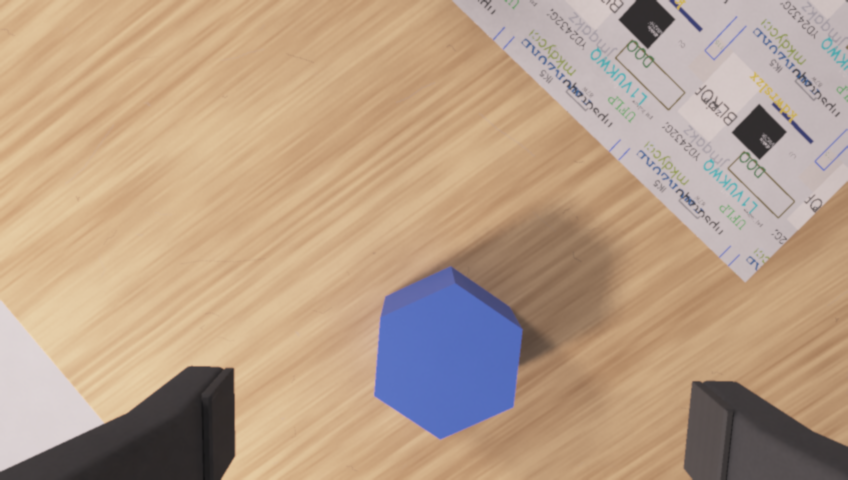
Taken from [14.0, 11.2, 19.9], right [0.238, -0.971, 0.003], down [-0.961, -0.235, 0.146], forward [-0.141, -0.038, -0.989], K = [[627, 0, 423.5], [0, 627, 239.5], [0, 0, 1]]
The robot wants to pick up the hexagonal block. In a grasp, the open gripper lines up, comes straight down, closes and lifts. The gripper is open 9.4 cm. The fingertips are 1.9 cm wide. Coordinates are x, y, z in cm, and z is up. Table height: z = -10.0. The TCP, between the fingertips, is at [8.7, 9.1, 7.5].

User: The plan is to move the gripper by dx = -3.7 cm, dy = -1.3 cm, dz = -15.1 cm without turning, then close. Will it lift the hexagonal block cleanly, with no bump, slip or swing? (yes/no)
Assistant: yes

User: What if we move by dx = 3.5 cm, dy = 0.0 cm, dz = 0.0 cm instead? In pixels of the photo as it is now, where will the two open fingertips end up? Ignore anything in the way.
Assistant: [270, 249] and [738, 264]
